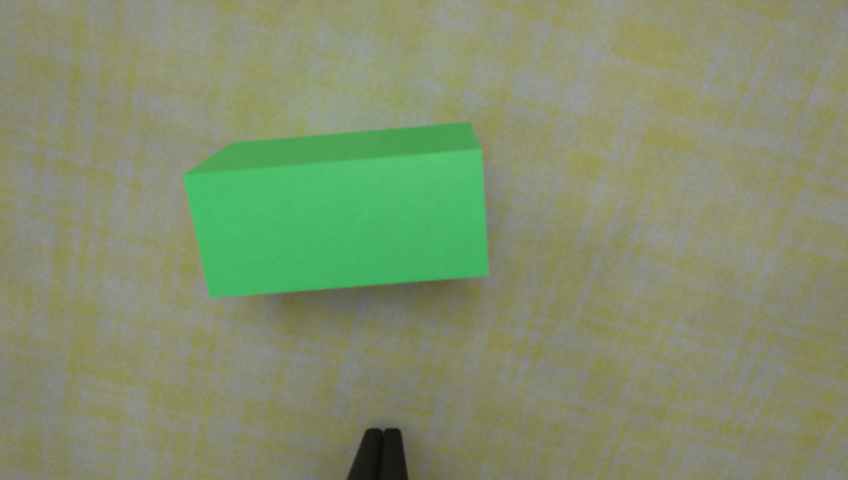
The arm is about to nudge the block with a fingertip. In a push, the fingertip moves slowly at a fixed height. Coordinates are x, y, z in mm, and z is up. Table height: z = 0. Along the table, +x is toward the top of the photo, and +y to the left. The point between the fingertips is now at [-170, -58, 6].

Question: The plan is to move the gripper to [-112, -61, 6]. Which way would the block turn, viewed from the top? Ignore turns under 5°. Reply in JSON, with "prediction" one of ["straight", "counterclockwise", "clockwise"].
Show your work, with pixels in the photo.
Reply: The push goes from [384, 442] to [395, 172].
In the photo, it goes mostly up.
The center of mass is at [349, 203]. Projected to the push's height, it's at [353, 193].
The push's line passes right of the center of mass.
Pushing up, right of the center of mass, turns it counterclockwise.
Answer: {"prediction": "counterclockwise"}

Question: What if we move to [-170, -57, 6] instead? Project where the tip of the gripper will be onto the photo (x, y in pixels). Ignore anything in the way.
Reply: [379, 442]
